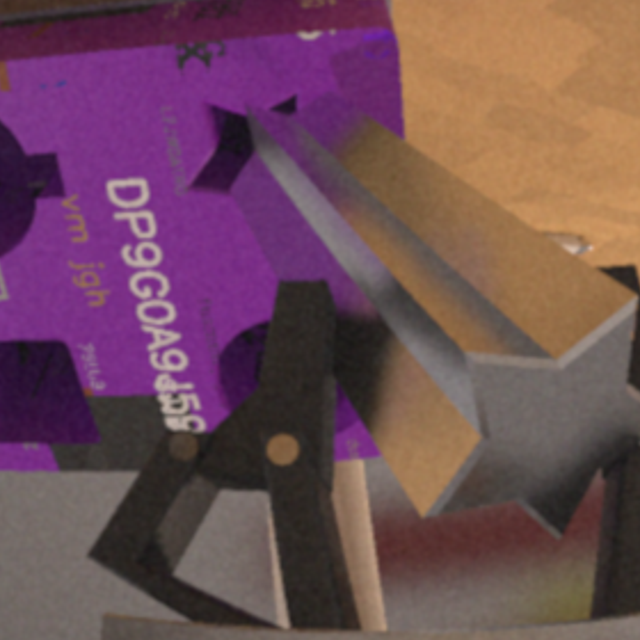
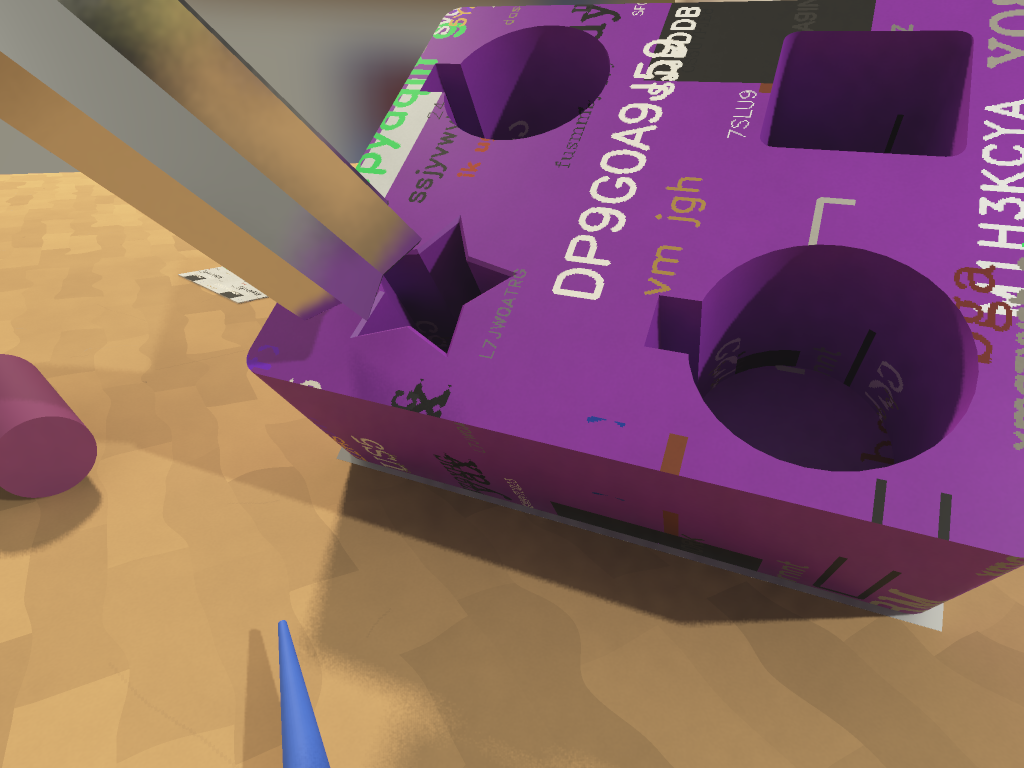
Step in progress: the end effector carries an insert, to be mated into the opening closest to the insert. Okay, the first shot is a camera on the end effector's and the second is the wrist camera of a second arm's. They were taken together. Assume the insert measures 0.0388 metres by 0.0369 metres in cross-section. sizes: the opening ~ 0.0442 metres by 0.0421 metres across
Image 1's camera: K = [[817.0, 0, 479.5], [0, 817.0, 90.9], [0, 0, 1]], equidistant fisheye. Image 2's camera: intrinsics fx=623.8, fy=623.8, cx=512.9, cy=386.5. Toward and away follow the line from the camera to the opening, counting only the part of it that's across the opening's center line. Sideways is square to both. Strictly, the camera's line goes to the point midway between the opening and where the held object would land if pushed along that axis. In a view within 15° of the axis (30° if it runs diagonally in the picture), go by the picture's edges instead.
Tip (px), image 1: (294, 154)
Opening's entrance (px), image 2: (427, 284)
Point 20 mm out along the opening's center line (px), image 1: (251, 188)

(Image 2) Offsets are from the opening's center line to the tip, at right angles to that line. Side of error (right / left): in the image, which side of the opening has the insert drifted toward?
Left

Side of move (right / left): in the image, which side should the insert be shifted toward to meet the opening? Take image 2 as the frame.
Right
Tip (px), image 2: (361, 266)
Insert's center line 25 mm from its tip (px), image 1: (318, 180)
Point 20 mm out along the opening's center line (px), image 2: (398, 235)

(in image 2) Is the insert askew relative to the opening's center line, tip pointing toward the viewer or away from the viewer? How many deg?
9 degrees toward

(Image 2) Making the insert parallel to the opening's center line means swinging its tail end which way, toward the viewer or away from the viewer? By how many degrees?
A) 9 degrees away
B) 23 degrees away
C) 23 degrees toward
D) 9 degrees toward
D

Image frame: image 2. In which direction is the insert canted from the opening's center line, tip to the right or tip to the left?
Right

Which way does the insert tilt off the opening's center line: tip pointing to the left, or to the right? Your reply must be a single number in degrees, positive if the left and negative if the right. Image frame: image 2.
-15
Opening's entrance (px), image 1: (257, 159)
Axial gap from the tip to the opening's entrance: 12.5 mm
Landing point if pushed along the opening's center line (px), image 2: (381, 295)
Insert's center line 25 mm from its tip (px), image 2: (285, 204)
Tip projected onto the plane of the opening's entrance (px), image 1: (296, 137)
